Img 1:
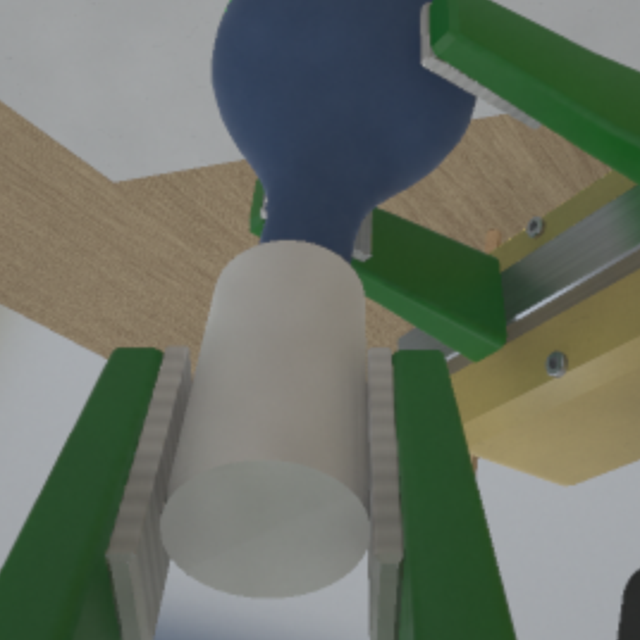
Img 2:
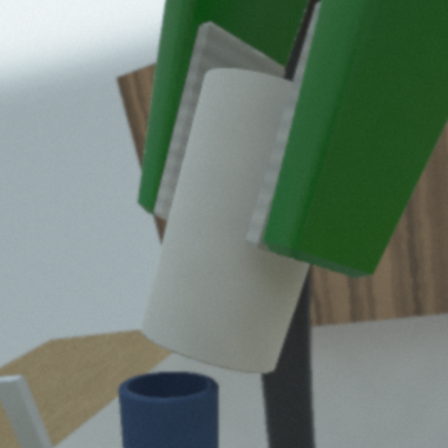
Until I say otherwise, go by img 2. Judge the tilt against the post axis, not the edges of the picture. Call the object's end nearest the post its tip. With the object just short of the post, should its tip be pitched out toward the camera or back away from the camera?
Back away from the camera

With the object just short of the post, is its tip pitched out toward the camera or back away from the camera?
Out toward the camera

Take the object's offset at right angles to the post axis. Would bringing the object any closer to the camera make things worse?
No

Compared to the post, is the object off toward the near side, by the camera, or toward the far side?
Toward the far side, 2.7 mm.

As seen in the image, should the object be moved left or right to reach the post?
Left

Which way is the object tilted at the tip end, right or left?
Left

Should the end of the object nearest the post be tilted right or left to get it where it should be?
right
